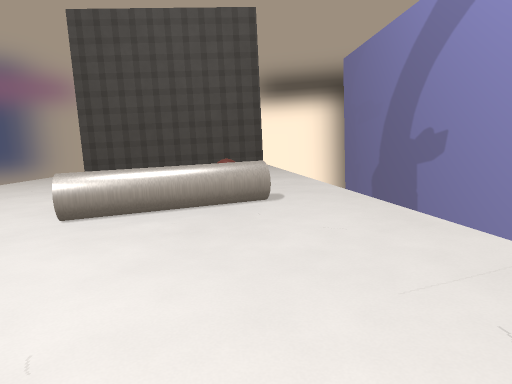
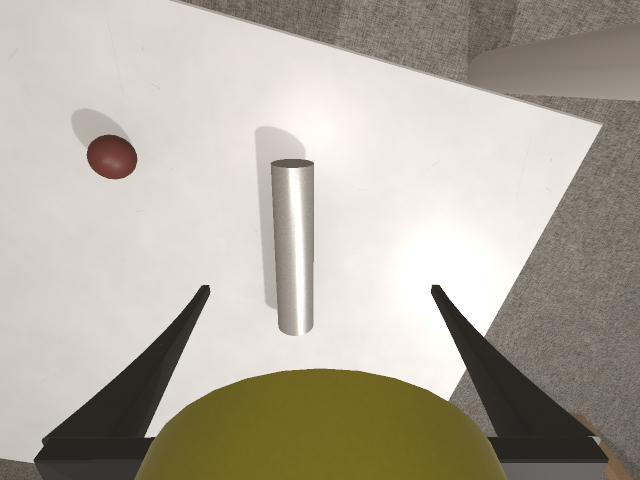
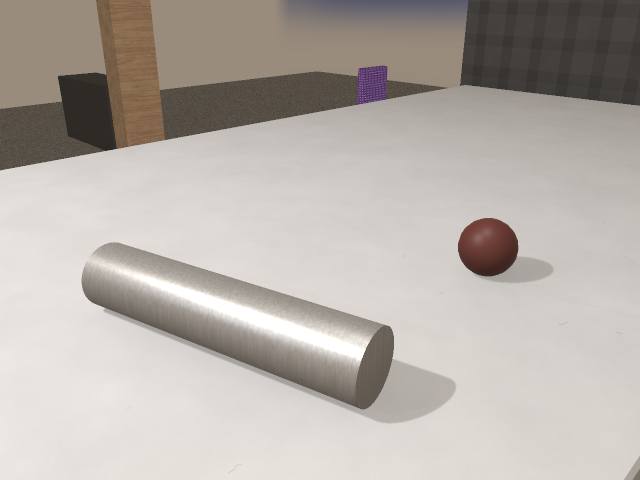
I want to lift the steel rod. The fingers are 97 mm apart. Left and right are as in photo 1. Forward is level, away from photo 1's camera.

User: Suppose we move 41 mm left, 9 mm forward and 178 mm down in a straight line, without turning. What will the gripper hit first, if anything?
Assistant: Nothing
